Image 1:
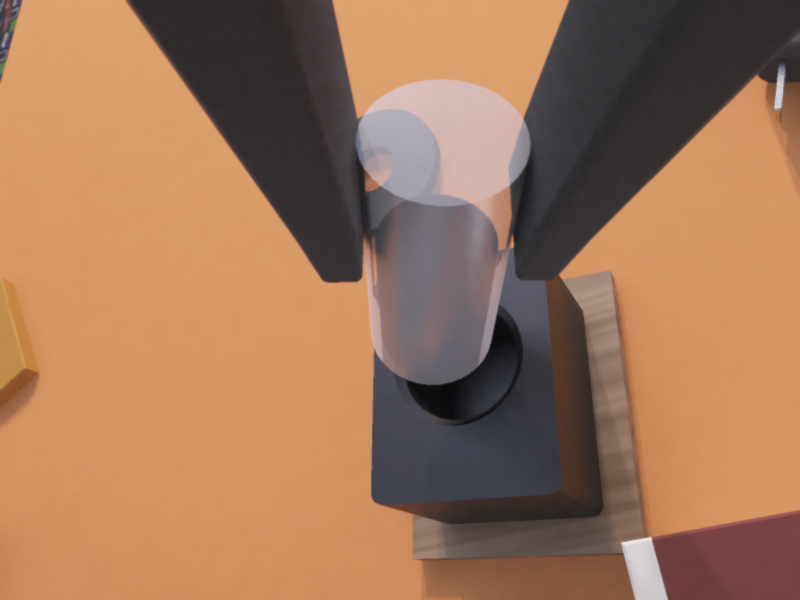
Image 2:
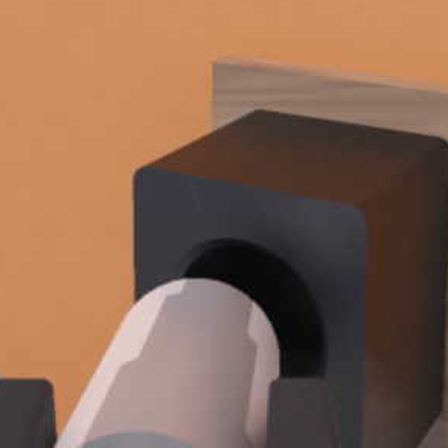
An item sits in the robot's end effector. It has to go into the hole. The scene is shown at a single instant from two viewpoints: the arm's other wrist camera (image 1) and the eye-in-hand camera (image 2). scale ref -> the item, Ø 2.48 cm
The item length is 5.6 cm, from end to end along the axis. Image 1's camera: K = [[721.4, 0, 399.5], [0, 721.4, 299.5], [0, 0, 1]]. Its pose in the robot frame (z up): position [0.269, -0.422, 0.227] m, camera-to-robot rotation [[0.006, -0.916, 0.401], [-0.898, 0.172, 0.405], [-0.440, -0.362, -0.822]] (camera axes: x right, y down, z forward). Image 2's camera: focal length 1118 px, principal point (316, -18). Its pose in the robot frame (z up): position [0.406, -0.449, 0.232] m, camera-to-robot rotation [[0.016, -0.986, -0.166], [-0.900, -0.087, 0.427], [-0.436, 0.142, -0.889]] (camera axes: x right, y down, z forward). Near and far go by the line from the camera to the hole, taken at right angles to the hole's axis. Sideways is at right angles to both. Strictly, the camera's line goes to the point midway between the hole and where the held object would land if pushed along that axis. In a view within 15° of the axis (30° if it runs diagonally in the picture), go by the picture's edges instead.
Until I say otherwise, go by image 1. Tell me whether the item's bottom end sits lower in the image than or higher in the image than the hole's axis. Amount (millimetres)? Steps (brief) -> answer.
Leading end at (431, 332), hole at (456, 357)
Gap along the axis ≈ 13.5 mm
Pushed straight in, it lands at (455, 352)
Its miss has a component of 5.7 px toward the top of the picture
Scale that way ≈ 4.25 px/mm
Offset = 5.7 / 4.25 = 1.3 mm
Answer: Higher, 1.3 mm
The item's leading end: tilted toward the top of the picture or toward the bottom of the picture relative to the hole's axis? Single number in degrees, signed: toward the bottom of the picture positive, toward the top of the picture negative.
9
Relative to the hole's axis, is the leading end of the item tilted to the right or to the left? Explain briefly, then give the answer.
Leading end at (431, 332)
50 mm back along its center line: (441, 166)
If it were straight, that would be at (297, 224)
The difference has a component of 130.5 px to the right
At about 6.08 px/mm, that's 130.5 / 6.08 = 21.5 mm
Its tail end leans asin(21.5 / 50) = 25° that way, so its leading end points to the left
Answer: Left
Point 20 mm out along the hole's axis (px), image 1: (418, 328)
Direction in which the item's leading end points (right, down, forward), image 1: [0.01, 0.54, 0.84]
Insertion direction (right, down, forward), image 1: [0.44, 0.36, 0.82]
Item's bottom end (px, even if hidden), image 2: (196, 359)
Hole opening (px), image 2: (241, 330)
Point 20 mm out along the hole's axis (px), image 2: (173, 387)
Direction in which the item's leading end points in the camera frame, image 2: [0.00, -0.01, 1.00]
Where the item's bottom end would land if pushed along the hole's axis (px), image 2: (241, 322)
